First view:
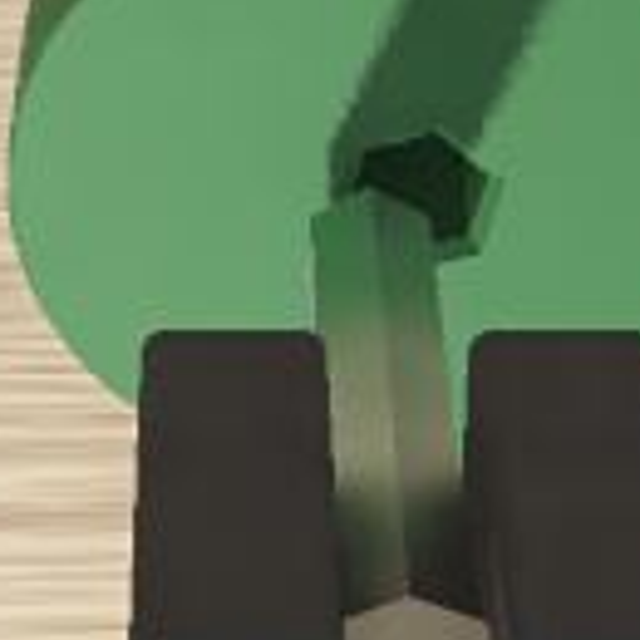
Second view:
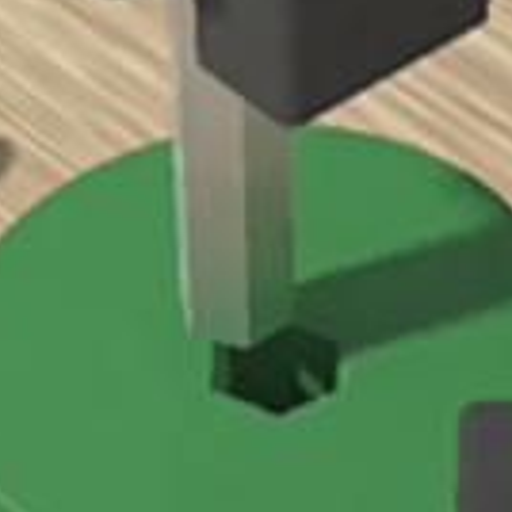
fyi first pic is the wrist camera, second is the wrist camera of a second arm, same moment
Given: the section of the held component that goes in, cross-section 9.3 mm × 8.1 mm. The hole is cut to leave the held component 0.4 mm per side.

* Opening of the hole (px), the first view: (418, 201)
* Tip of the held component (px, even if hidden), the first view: (368, 242)
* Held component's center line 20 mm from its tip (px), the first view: (382, 401)
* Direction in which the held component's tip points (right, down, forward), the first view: [0.00, -0.48, 0.88]
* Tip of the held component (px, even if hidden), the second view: (237, 312)
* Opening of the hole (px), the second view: (281, 358)
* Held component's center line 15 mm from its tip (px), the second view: (233, 166)
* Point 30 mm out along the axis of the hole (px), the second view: (251, 71)
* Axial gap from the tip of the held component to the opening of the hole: 3.5 mm
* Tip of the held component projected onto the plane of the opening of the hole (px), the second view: (241, 342)
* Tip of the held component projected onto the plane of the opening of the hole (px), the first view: (366, 214)
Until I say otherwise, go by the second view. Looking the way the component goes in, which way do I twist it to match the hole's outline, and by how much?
Clockwise, 12.7°
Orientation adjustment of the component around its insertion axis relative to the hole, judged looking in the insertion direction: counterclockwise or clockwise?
clockwise
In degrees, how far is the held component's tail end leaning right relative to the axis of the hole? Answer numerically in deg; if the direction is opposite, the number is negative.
3.7
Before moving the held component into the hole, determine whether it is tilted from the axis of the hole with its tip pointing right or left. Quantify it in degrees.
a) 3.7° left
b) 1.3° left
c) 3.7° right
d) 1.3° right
a
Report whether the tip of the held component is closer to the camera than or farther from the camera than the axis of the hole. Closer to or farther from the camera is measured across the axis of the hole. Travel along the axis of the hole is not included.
Farther
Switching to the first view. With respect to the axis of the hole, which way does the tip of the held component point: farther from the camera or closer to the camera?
Farther
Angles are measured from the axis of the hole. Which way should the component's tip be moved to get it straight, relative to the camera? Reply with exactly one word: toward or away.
toward
